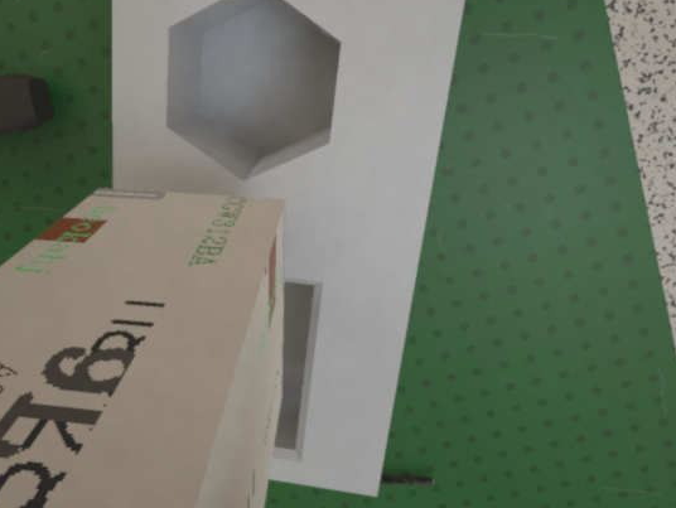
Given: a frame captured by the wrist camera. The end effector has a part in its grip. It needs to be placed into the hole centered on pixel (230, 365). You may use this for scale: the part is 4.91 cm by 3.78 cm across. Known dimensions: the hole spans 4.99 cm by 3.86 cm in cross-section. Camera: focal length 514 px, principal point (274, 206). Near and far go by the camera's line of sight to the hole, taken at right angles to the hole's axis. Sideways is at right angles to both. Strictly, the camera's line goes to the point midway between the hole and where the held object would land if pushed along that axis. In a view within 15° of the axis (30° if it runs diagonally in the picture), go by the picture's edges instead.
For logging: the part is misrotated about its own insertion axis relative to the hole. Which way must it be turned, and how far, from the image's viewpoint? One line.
clockwise 3 degrees
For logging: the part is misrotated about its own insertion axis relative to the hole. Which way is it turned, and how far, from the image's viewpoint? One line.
counterclockwise 3 degrees
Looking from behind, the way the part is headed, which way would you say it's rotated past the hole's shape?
Counterclockwise.
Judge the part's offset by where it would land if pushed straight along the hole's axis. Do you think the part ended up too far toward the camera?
Yes
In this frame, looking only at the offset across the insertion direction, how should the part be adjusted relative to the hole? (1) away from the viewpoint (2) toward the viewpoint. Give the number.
1
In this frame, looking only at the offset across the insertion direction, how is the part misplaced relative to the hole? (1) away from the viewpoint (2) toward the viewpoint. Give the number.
2
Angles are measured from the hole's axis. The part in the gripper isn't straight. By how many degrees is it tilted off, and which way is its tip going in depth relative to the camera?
6°, tip toward the camera
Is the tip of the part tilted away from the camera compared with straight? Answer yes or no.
no
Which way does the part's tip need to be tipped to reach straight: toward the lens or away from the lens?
Away from the lens, by 6°.
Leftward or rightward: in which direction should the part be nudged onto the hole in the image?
Rightward
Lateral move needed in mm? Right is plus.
13.8 mm
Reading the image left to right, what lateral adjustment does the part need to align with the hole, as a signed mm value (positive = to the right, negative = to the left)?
+13.8 mm
